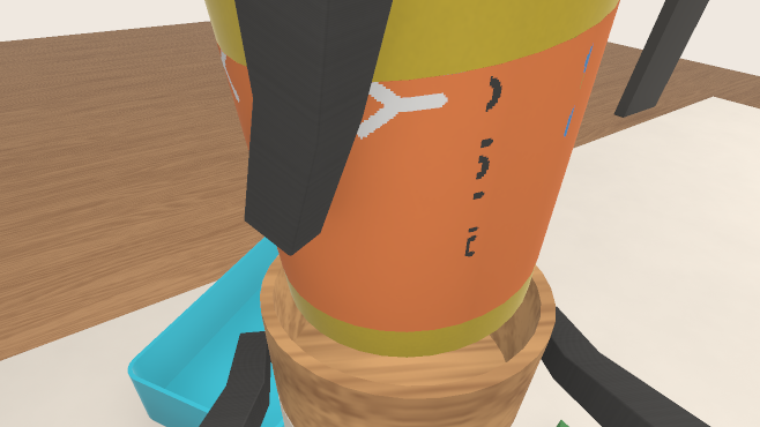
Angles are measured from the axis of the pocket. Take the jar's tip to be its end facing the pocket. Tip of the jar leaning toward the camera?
No

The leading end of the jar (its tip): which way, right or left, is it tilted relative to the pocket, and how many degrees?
Right, 4°

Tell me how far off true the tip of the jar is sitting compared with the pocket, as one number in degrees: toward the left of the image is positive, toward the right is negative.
-4°

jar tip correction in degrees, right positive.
-4
